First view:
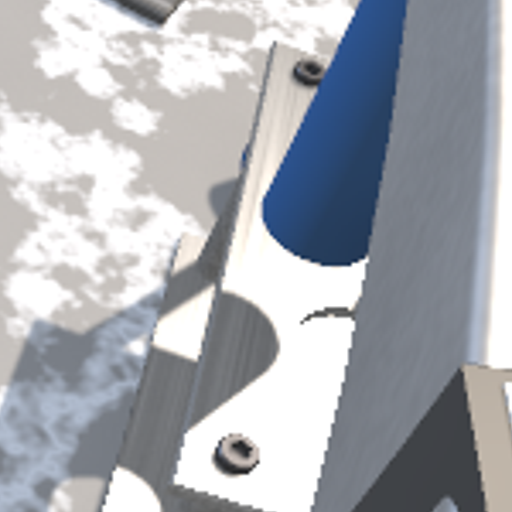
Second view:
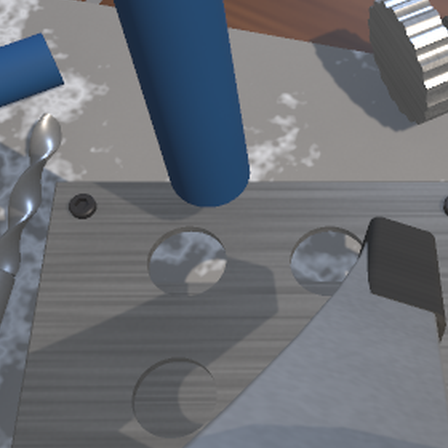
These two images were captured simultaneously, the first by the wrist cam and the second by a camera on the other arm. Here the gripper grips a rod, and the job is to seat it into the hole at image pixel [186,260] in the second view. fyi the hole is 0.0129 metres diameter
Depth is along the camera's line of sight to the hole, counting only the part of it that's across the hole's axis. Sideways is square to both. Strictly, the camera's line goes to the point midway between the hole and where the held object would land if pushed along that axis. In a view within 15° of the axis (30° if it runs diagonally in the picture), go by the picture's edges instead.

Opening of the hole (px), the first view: (351, 353)
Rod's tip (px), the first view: (318, 222)
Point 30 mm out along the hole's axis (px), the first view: (473, 161)
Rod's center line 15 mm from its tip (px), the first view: (374, 118)
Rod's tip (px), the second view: (210, 173)
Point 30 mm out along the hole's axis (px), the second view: (147, 157)
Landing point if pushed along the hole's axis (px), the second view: (220, 212)
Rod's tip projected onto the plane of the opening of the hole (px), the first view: (277, 294)
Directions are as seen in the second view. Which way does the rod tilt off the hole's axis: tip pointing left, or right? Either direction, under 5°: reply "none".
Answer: none
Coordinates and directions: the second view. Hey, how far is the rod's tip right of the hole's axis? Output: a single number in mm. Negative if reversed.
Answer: +7.7
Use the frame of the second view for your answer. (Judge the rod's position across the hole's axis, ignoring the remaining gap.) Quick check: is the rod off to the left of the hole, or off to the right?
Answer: It's off to the right.
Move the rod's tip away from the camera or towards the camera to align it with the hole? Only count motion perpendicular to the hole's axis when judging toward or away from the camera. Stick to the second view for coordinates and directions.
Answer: Towards
